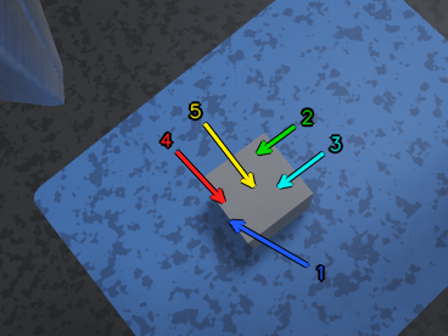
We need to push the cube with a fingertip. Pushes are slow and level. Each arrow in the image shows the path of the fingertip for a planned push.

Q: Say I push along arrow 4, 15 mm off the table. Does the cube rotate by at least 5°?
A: Yes.
